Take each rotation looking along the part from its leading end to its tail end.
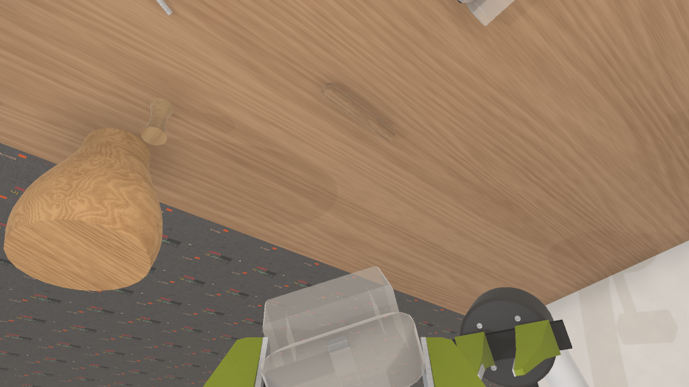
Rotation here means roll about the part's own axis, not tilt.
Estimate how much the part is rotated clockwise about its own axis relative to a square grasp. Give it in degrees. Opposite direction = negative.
15

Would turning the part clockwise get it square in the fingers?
no
